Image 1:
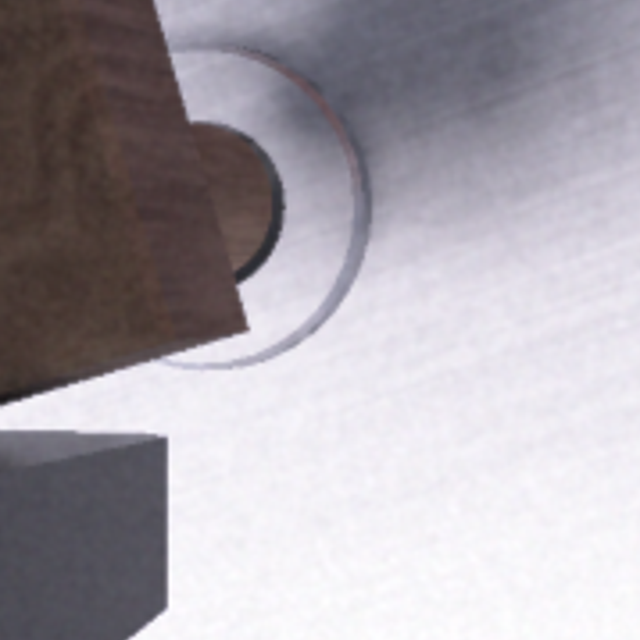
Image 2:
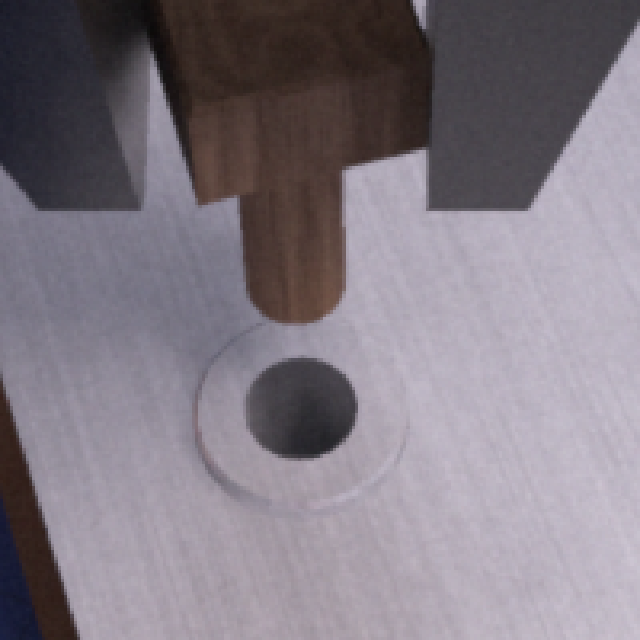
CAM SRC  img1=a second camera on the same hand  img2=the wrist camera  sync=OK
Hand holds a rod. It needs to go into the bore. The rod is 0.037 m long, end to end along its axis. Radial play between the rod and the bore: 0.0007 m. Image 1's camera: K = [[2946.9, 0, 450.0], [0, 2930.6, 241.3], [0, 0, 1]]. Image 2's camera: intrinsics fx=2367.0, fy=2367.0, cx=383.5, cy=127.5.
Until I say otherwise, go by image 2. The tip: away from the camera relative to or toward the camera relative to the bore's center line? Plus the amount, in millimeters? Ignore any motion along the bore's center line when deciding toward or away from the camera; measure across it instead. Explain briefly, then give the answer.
Image 2: tip at (296, 281), bore at (301, 408)
Image 1: tip at (194, 202), bore at (201, 207)
Let g be the gap along the axis, d the offset away from image 2's camera, and s the offset to the right in image 2
s ≈ 0.3 mm
In image 2 it looks 9.6 mm out along the axis: 0.45 g + 0.89 d = 9.6
In image 1 it looks 0.3 mm out along the axis: 0.29 g - 0.95 d - 0.12 s = 0.3
Solving: g = 13.7 mm, d = 3.8 mm
Answer: 3.8 mm away
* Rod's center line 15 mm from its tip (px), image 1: (97, 198)
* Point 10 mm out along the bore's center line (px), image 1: (142, 204)
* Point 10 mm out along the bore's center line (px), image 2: (297, 349)
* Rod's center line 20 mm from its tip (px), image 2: (287, 136)
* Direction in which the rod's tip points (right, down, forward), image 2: [0.00, 0.56, 0.83]
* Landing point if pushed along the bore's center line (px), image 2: (301, 365)
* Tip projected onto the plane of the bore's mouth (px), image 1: (271, 206)
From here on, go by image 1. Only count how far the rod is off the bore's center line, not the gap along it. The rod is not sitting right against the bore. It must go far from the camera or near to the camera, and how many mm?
Far from the camera, by 3.8 mm.
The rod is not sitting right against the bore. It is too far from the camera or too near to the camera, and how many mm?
Too near to the camera, by 3.8 mm.
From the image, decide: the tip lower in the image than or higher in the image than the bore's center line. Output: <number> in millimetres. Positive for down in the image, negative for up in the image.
-0.2
